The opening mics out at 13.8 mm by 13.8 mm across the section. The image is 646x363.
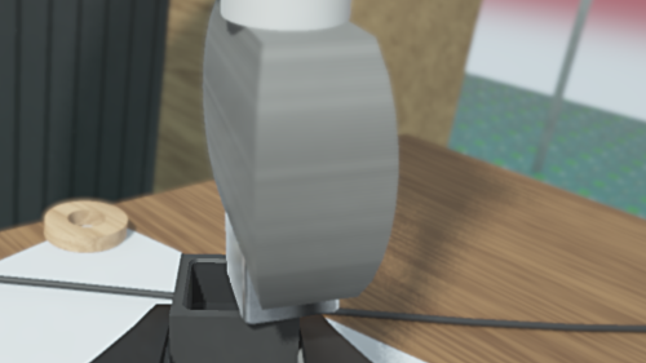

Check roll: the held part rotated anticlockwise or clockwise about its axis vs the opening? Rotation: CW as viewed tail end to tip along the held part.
Anticlockwise

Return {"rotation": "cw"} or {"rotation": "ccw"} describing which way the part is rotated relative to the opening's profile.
{"rotation": "ccw"}

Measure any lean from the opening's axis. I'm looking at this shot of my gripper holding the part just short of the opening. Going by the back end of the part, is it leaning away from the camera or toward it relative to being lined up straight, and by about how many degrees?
Toward the camera, 4°

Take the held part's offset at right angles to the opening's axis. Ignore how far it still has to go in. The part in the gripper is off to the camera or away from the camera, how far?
To the camera, 3.3 mm.

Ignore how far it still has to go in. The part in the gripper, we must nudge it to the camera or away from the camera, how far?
Away from the camera, 3.3 mm.

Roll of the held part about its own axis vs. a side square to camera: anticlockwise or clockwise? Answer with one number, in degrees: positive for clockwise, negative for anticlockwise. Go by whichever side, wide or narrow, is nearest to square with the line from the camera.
-15

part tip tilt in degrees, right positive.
2

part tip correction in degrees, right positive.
-2

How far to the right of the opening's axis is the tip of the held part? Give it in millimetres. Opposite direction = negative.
6.6

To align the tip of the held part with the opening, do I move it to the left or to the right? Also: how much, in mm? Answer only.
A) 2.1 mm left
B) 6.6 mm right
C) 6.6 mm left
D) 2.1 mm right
C
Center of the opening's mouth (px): [235, 282]
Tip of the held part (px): [280, 290]
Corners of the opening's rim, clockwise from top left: [192, 259], [279, 261], [284, 309], [185, 308]
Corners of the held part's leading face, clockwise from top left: [228, 271], [310, 261], [337, 311], [245, 324]
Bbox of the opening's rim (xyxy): [185, 259, 284, 309]
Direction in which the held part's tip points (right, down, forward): [0.01, 0.92, 0.39]
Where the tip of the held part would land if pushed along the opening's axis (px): [280, 296]
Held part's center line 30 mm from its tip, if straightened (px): [289, 85]
